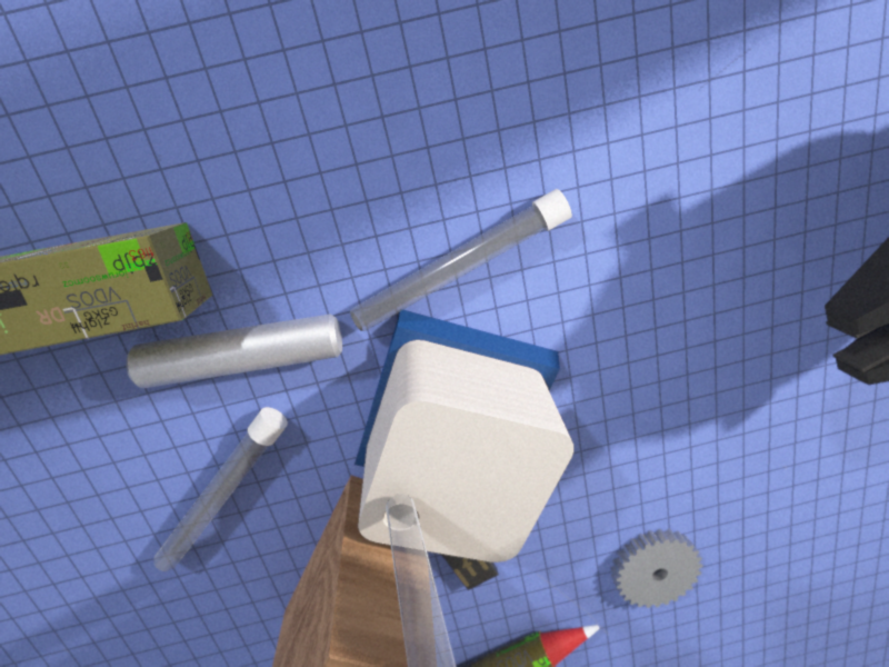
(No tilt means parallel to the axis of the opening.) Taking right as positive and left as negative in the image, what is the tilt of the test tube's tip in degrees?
-6°
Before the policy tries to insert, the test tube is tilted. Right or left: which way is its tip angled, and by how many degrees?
Left, 6 degrees
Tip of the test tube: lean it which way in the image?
Right
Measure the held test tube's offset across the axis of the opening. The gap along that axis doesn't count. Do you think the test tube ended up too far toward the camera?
Yes
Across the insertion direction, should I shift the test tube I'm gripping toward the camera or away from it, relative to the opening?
I should shift it away from the camera.
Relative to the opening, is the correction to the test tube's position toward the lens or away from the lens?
Away from the lens
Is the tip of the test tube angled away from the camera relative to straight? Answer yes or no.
yes
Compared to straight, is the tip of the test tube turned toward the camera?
No
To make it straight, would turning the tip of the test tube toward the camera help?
Yes
